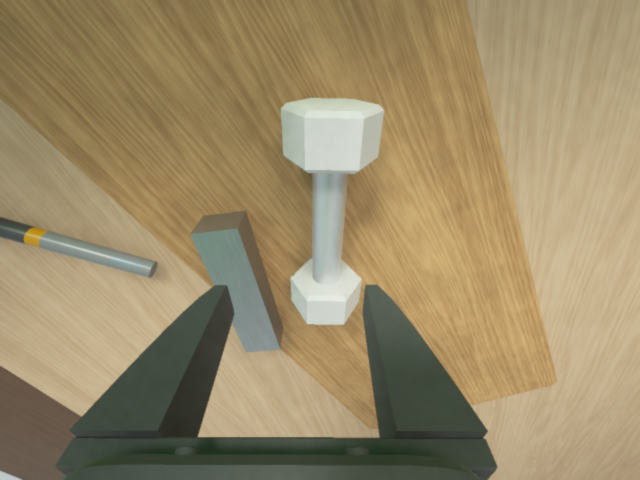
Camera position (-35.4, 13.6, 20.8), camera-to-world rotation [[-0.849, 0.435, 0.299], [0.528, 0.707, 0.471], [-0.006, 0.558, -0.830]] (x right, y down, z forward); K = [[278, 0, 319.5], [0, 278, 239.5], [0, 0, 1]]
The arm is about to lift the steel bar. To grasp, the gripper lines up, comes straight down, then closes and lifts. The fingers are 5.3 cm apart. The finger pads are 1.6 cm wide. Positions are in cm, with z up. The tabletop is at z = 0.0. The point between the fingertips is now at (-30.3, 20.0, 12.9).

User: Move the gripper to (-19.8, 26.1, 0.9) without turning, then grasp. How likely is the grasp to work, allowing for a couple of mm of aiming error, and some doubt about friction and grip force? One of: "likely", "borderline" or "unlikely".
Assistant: borderline

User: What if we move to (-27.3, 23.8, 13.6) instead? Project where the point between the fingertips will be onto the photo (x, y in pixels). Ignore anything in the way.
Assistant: (288, 383)

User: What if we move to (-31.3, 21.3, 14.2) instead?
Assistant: (336, 337)

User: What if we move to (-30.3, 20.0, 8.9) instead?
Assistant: (302, 242)

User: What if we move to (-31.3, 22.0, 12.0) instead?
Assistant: (340, 302)
